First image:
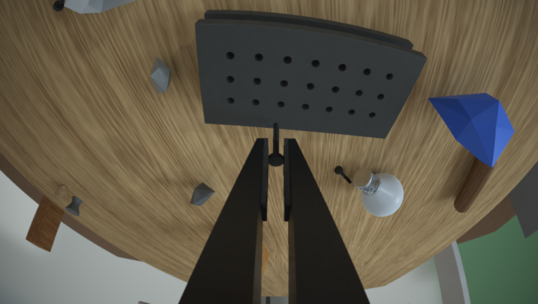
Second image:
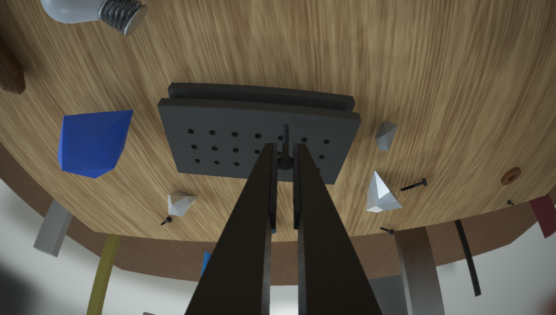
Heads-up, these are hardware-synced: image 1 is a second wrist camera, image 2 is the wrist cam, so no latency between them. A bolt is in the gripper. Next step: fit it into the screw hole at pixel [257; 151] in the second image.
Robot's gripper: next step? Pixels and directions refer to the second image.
Move the bolt 14 mm left and 23 mm away from the camera. Then guide it straight in.
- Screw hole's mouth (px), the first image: [310, 86]
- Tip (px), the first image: [276, 124]
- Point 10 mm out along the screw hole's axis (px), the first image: [312, 99]
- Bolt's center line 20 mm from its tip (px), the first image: [275, 153]
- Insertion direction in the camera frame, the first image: [0.01, -0.75, 0.66]
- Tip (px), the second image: [285, 126]
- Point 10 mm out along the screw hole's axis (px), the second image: [255, 165]
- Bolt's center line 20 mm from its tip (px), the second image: [285, 156]
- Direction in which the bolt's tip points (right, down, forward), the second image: [0.01, -0.74, 0.67]
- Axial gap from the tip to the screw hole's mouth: 3 mm
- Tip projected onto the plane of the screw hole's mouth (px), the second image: [285, 122]
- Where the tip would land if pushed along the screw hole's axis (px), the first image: [276, 120]
